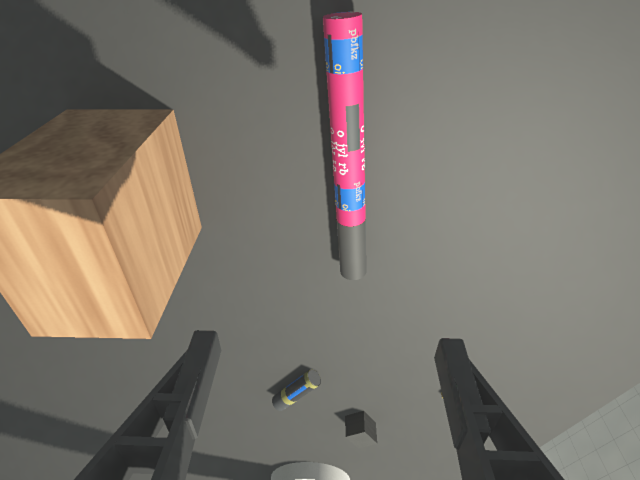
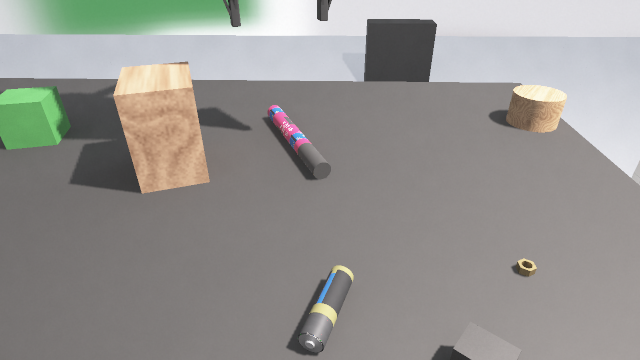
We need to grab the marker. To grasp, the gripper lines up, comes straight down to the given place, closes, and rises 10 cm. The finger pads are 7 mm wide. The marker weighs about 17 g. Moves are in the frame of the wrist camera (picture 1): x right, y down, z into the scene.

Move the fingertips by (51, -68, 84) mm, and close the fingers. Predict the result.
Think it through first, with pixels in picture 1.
Open fingertips: (359, 167) and (488, 170)
Their height above the table: 6 mm
Way in: a finger hits the marker at (349, 184).
Answer: A finger hits the marker on the way in.
